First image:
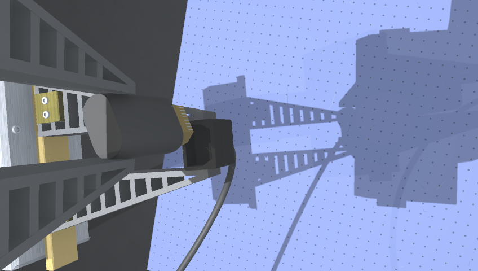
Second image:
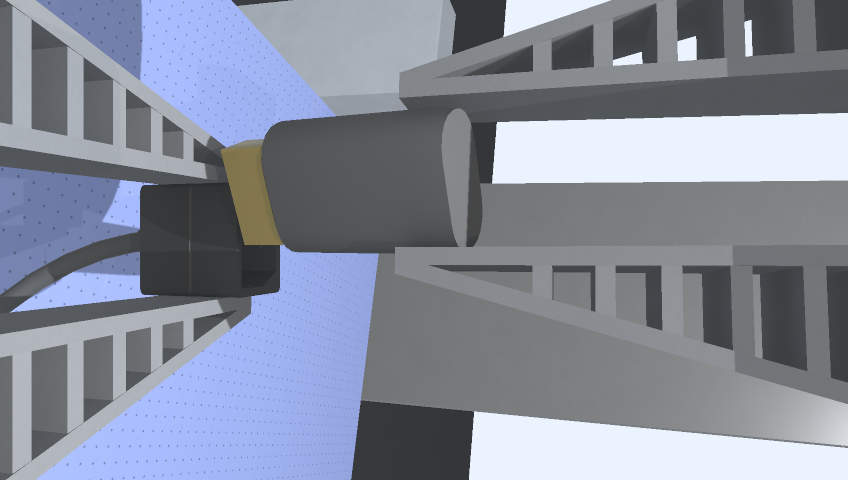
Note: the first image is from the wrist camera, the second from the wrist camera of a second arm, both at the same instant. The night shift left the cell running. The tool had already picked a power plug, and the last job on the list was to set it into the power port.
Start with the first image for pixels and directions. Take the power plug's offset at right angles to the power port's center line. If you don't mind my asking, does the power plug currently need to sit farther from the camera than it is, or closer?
closer

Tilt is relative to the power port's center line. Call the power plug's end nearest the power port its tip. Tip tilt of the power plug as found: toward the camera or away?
As found, the tip is tilted 7° toward the camera.

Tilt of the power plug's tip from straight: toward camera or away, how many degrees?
Toward, 7°

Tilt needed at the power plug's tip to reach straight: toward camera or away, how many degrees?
Away, 7°

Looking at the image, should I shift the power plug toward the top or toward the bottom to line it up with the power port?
Shift it toward the bottom of the image.

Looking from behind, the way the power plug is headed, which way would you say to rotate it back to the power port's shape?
Clockwise.

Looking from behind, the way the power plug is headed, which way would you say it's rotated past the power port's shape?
Counterclockwise.
